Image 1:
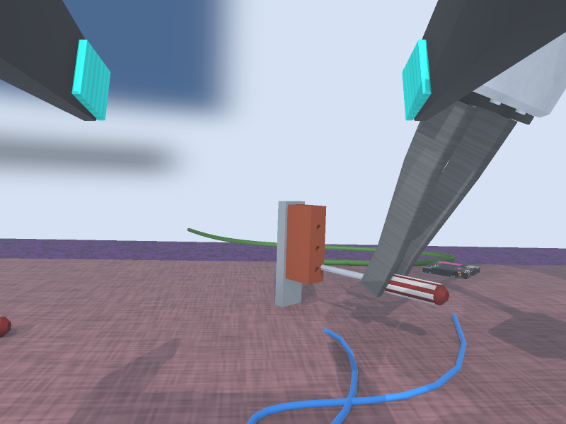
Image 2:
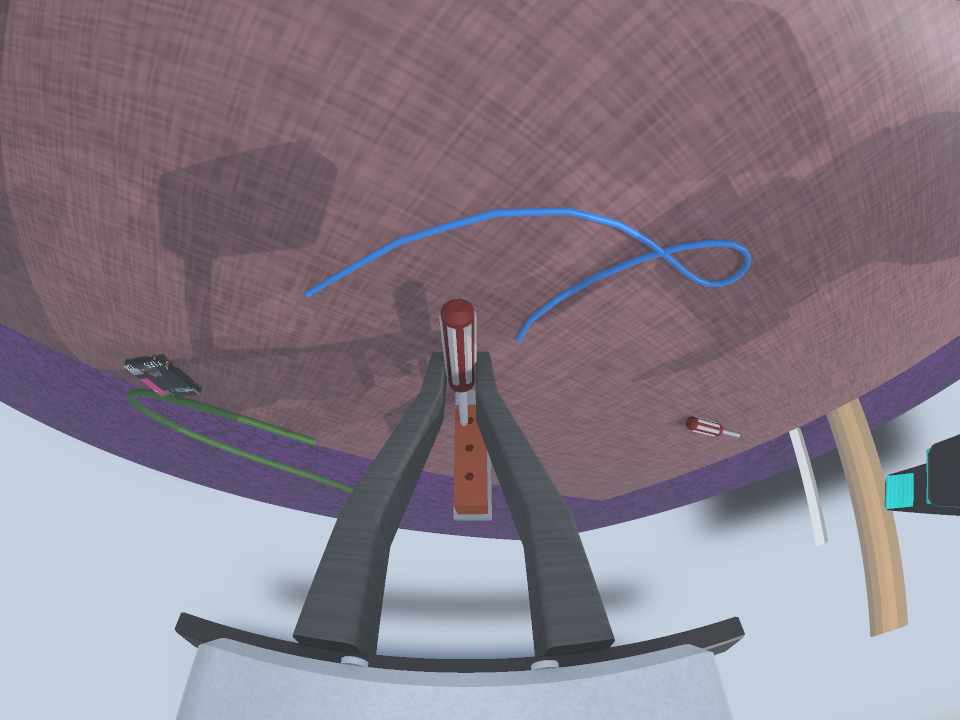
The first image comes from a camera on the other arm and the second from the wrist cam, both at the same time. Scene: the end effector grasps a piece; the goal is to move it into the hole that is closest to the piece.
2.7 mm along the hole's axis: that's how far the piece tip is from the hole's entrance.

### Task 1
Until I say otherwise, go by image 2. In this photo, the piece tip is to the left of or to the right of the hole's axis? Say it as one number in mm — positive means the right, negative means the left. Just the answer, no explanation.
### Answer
-2.9

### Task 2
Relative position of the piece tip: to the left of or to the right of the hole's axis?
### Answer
Left

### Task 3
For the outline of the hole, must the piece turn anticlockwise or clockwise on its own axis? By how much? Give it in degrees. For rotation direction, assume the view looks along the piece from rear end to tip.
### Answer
Unclear from this view: somewhere between 11° clockwise and 23° anticlockwise. A closer look or another angle would help.
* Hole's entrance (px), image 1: (317, 270)
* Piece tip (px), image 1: (322, 267)
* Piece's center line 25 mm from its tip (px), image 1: (348, 273)
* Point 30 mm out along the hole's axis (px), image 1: (350, 277)
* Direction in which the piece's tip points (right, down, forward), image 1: [-0.67, -0.07, 0.74]
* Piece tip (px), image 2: (464, 422)
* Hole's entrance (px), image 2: (469, 420)
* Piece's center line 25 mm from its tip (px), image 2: (462, 401)
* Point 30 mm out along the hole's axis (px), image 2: (465, 394)
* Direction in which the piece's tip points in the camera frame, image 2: [-0.01, 0.55, 0.84]
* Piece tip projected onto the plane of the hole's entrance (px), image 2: (464, 424)
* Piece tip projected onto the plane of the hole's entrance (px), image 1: (319, 266)

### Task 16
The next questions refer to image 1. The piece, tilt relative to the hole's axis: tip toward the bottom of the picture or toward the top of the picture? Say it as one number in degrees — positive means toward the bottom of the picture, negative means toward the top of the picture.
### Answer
-1

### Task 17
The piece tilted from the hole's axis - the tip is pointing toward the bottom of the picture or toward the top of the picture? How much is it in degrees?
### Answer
1° up
